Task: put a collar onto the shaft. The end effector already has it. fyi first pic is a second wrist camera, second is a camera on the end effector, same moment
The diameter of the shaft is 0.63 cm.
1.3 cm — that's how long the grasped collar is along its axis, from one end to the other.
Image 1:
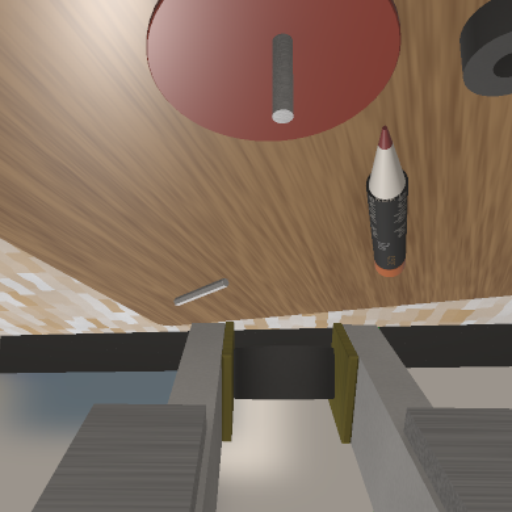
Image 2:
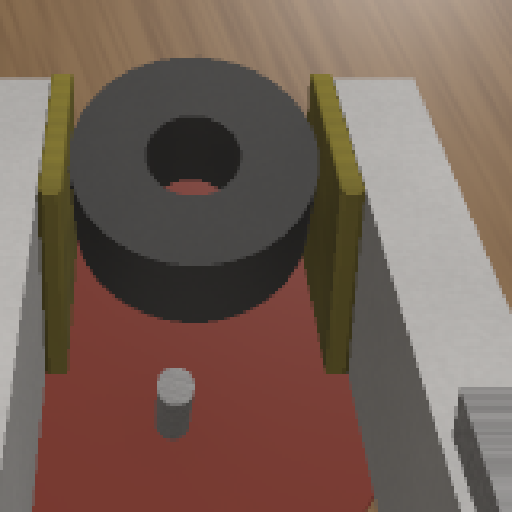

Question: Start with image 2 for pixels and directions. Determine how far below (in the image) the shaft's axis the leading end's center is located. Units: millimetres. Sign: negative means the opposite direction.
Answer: -2
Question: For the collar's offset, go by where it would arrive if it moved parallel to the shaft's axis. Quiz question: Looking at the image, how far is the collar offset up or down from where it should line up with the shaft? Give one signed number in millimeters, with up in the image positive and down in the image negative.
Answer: +2 mm
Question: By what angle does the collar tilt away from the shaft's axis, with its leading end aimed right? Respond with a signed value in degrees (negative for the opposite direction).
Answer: +1
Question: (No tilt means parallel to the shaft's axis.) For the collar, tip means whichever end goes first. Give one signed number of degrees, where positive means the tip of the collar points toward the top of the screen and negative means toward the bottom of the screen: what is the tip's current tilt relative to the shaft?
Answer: -9
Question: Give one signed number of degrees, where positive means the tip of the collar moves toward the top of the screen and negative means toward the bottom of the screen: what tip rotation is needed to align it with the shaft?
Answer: 9
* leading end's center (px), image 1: [283, 349]
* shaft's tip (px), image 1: [282, 116]
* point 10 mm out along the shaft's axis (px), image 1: [283, 146]
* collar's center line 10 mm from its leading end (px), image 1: [283, 385]
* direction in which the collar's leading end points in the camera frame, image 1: [0.00, -1.00, 0.06]
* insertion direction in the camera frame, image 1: [0.01, -0.97, 0.22]
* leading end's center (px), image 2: [191, 218]
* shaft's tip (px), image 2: [175, 386]
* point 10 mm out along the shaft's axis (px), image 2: [177, 370]
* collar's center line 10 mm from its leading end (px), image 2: [192, 171]
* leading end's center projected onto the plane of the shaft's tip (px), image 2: [175, 374]
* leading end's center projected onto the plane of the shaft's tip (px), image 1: [282, 121]
